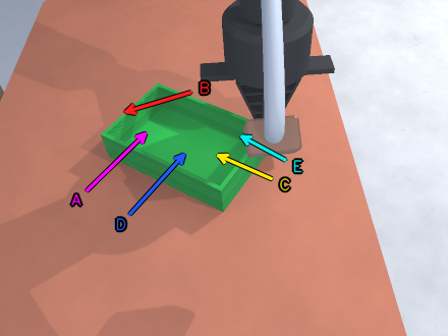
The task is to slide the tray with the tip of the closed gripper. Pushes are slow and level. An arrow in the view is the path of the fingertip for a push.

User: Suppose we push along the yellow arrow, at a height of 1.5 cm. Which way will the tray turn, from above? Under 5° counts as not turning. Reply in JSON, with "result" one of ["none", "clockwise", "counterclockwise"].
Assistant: {"result": "none"}
